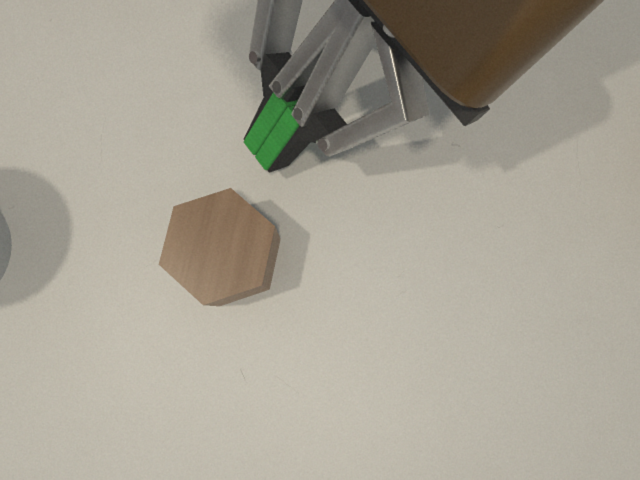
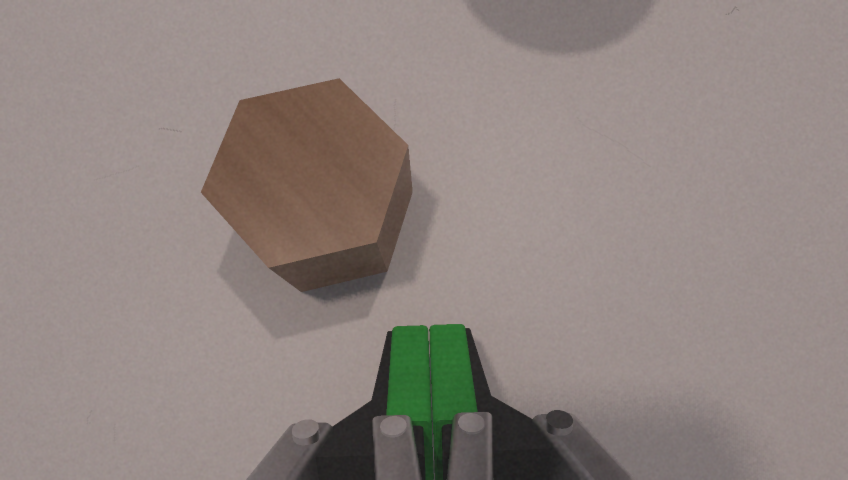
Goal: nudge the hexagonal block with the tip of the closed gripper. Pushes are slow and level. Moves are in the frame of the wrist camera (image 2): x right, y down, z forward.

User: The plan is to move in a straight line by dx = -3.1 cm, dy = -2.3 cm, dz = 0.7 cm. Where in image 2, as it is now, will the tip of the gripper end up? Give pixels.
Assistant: [303, 252]

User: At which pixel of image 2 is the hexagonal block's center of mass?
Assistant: [319, 192]

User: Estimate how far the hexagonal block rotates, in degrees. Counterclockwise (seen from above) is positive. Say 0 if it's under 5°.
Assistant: -16
